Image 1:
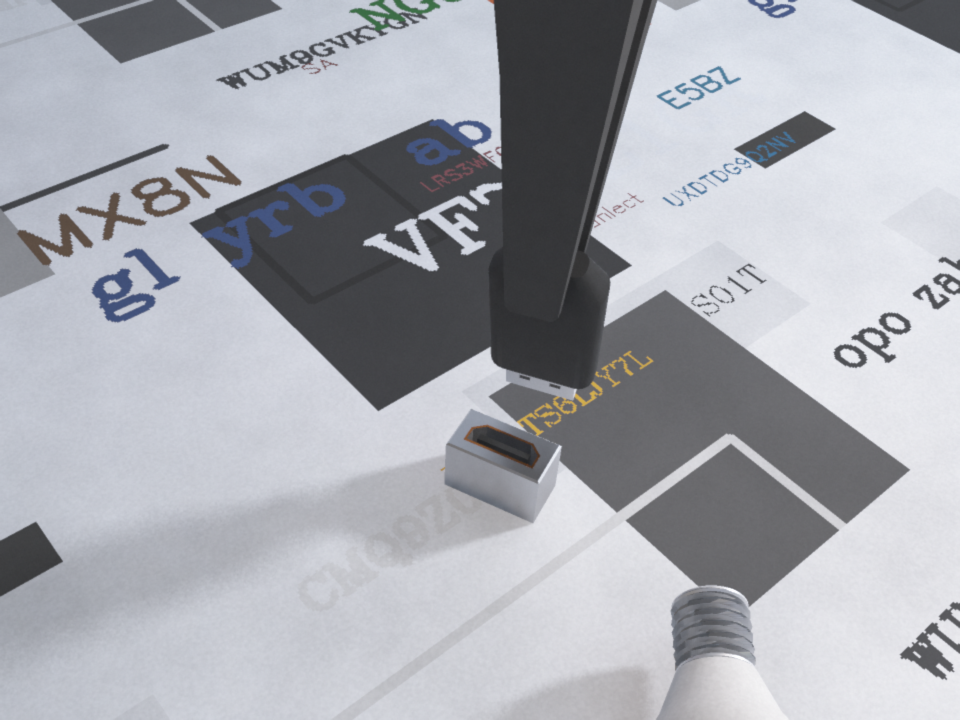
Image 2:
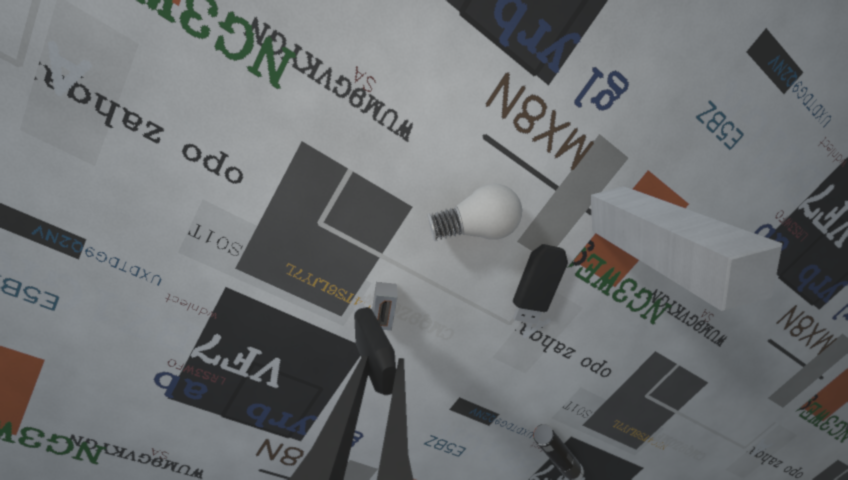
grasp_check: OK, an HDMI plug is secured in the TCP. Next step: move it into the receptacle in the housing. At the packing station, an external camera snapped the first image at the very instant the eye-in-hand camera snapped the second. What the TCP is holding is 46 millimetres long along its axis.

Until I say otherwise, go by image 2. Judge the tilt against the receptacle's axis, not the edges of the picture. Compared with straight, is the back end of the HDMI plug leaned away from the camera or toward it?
Toward the camera
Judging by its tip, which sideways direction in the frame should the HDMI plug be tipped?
Right
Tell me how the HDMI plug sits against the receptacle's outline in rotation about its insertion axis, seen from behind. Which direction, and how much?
Counterclockwise, 8.7 degrees
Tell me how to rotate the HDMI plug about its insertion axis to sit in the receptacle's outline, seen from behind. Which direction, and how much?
Clockwise, 8.7 degrees
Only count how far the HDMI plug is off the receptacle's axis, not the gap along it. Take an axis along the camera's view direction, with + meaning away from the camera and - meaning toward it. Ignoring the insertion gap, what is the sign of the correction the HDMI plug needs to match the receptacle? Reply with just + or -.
+
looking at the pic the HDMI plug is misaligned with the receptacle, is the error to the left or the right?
to the left
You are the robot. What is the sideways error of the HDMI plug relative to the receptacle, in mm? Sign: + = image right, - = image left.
-12 mm
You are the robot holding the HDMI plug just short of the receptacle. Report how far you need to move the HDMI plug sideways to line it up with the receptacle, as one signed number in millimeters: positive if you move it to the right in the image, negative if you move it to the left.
+12 mm
